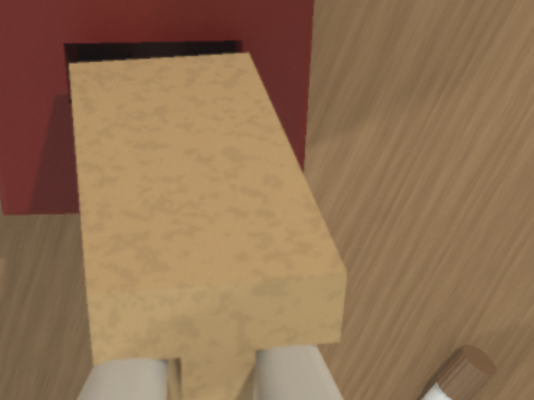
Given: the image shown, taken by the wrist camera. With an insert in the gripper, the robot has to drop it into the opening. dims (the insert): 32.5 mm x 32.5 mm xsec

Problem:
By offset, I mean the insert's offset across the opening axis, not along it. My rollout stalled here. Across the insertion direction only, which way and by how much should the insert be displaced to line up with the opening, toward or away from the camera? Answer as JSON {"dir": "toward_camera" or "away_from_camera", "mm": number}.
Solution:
{"dir": "away_from_camera", "mm": 0.6}

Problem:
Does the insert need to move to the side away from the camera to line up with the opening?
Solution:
Yes

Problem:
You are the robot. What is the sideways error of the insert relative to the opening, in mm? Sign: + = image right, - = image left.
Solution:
+1.2 mm

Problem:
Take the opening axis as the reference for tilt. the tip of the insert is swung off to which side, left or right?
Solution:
left
